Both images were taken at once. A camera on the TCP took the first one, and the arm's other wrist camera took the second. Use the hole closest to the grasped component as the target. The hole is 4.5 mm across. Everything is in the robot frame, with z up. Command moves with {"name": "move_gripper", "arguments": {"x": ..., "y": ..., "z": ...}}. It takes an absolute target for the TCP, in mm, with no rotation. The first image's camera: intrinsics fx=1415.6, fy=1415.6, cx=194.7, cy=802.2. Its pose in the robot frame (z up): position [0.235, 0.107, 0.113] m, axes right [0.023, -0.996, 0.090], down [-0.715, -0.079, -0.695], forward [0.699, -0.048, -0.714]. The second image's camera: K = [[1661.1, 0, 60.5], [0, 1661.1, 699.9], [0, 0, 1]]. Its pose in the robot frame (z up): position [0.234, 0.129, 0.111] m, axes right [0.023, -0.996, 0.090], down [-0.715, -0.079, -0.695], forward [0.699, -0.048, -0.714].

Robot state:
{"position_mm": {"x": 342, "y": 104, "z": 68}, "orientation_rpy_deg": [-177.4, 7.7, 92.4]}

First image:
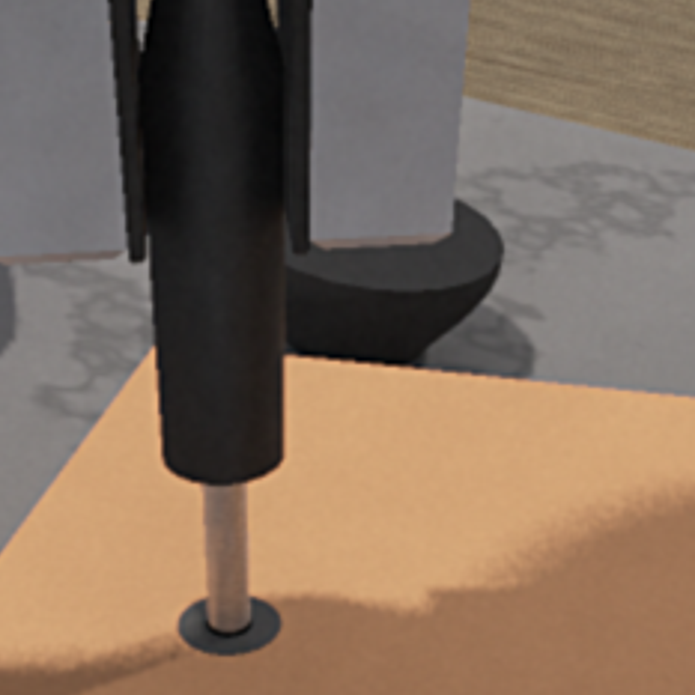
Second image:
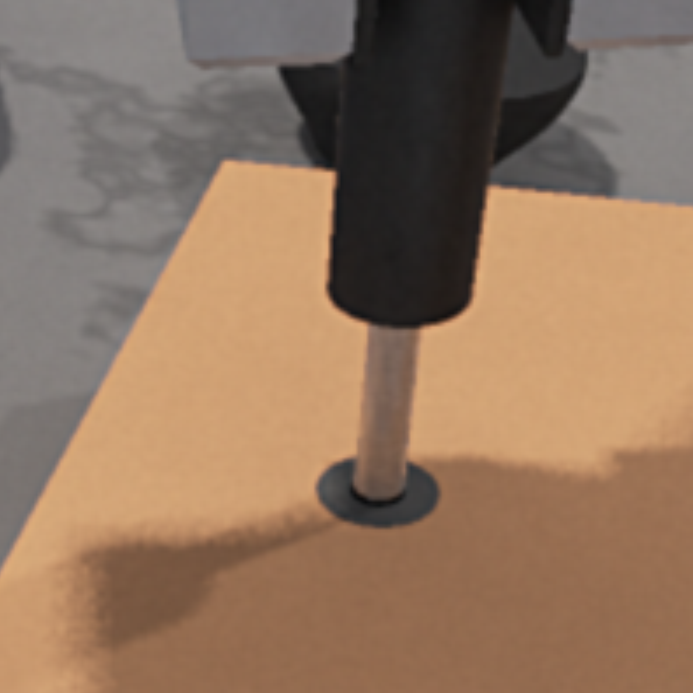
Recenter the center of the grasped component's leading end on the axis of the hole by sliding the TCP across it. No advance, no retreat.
{"name": "move_gripper", "arguments": {"x": 342, "y": 104, "z": 68}}
